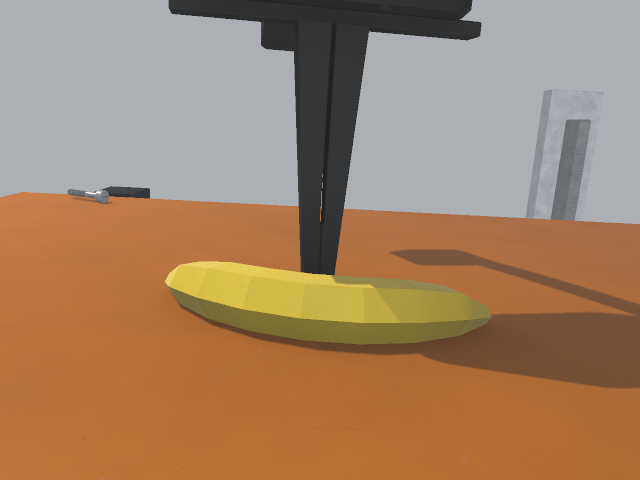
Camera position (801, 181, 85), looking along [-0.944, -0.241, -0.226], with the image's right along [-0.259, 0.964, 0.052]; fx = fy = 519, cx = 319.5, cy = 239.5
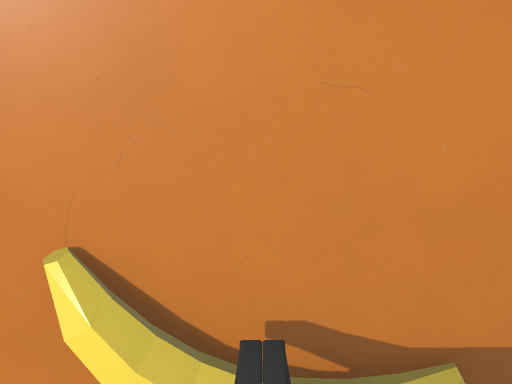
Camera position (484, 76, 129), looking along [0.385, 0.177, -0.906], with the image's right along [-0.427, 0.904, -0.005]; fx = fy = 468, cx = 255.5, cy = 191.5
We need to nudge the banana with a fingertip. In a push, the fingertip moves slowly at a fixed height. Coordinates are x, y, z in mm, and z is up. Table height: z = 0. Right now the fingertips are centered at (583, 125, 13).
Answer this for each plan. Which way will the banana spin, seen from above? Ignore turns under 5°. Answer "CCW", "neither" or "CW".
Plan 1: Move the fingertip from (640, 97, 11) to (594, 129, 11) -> CW
